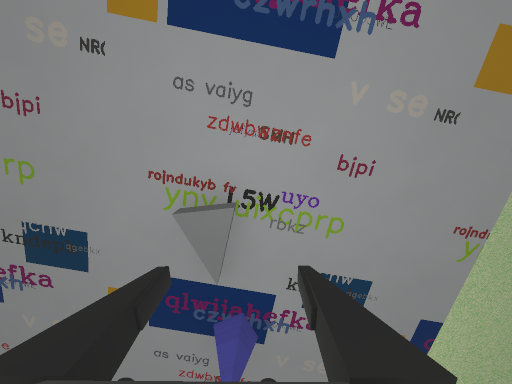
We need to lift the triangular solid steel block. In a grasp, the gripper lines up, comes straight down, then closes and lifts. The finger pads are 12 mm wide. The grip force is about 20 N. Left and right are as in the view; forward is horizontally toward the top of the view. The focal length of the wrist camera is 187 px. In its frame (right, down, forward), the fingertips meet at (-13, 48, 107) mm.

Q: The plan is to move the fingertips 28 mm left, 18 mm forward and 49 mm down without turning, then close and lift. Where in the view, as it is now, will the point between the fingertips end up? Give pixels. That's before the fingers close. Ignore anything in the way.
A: (205, 215)

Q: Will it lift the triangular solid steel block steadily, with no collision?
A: Yes.

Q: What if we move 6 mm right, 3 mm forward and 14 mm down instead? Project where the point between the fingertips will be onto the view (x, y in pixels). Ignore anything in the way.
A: (245, 255)

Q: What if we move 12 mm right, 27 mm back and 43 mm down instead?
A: (256, 268)
